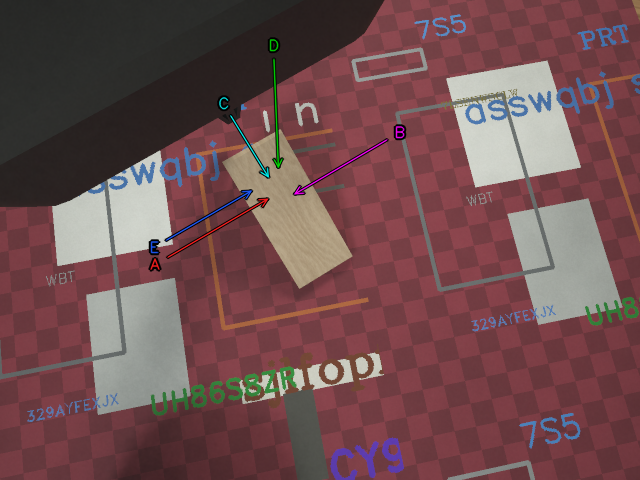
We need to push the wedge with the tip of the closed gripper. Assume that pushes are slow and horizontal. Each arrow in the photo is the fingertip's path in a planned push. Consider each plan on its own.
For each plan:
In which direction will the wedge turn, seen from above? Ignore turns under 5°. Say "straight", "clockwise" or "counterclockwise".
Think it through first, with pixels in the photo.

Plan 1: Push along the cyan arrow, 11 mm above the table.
Center of mass: [281, 198]
Path: [230, 115] to [268, 176]
The line of the push goes through the center of mass.
That leaves almost no lever to turn it.
Answer: straight

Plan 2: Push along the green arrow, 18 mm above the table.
Center of mass: [281, 198]
Path: [273, 59] to [278, 167]
The line of the push goes through the center of mass.
That leaves almost no lever to turn it.
Answer: straight
